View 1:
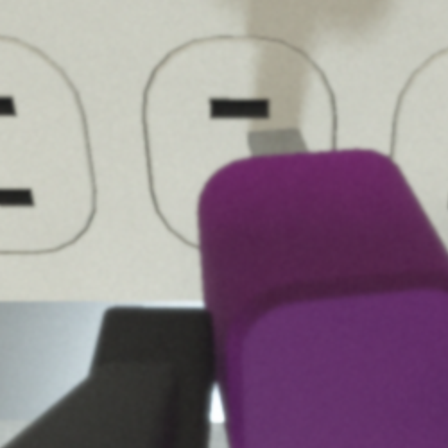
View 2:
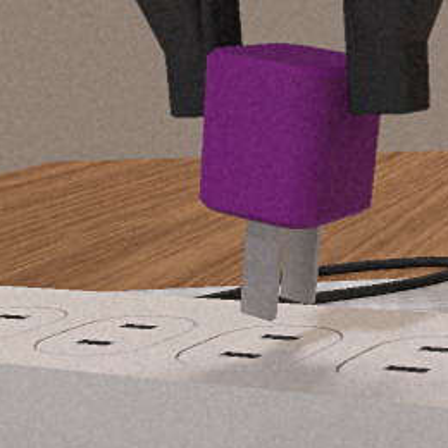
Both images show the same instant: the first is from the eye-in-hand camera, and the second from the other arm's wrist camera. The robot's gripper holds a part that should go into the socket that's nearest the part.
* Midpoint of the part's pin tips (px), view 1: [272, 182]
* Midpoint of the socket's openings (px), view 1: [240, 155]
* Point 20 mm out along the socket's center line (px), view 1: [234, 236]
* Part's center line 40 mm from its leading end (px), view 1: [346, 387]
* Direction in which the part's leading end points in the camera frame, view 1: [-0.20, -0.66, 0.73]
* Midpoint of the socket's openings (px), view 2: [260, 346]
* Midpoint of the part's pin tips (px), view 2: [278, 308]
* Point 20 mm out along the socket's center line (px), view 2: [251, 232]
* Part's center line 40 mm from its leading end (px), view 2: [297, 71]
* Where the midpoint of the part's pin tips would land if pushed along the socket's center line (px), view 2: [281, 347]
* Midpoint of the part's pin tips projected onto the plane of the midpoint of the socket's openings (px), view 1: [273, 156]
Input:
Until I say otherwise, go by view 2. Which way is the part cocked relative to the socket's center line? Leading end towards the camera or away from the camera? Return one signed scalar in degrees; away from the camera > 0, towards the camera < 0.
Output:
+6
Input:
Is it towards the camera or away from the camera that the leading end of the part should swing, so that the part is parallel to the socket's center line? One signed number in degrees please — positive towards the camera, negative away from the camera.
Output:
+6
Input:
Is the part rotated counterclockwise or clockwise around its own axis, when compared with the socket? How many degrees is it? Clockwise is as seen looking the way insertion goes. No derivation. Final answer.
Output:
0 degrees
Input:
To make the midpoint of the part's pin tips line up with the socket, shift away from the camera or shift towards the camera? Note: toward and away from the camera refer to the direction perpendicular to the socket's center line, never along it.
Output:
Away
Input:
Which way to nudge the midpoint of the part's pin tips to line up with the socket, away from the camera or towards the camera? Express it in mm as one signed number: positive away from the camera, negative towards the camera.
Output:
+2.4
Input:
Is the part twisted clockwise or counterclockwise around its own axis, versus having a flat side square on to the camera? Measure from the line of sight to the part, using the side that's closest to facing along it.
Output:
Clockwise
